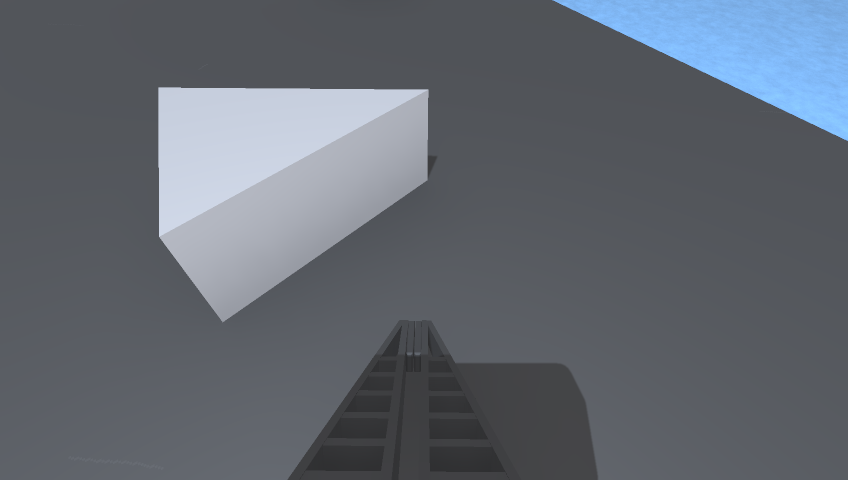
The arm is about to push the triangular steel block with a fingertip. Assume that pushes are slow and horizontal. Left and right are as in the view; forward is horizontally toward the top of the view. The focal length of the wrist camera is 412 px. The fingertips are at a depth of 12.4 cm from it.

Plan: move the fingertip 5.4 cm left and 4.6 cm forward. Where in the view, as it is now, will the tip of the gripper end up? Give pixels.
(271, 218)

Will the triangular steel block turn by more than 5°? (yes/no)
yes
